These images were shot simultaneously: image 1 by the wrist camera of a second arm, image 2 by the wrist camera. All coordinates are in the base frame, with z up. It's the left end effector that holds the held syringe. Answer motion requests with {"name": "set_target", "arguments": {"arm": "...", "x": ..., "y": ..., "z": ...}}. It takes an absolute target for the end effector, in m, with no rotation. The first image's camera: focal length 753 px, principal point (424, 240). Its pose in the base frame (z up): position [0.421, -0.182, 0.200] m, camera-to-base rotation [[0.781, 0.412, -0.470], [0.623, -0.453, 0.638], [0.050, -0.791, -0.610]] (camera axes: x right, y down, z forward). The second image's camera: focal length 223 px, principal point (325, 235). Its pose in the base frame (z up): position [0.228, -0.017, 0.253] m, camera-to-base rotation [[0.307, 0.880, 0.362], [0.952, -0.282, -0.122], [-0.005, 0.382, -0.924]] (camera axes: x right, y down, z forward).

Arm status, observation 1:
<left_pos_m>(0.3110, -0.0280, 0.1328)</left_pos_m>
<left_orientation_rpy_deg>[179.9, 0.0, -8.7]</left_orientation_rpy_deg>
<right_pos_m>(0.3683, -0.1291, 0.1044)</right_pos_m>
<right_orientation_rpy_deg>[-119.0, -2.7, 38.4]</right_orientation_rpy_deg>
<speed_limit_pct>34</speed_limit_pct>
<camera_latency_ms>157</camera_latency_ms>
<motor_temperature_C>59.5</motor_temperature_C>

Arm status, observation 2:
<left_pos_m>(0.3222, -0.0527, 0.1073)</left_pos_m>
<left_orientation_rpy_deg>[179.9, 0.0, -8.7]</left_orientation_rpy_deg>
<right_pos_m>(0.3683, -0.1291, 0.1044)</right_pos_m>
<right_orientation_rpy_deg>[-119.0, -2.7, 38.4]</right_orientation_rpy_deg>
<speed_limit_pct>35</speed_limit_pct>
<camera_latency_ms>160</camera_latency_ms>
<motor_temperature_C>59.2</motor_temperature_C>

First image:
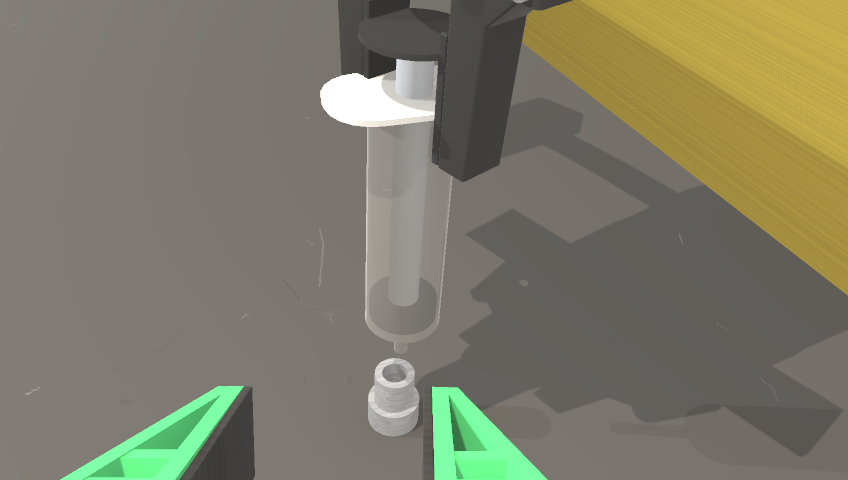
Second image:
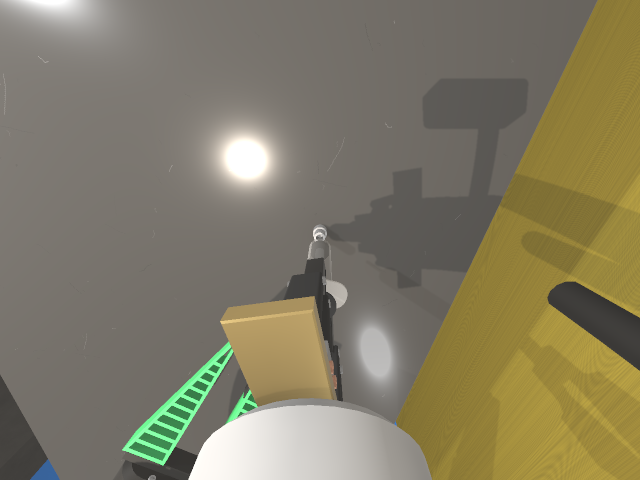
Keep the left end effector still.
{"name": "set_target", "arguments": {"arm": "left", "x": 0.3222, "y": -0.0527, "z": 0.1073}}
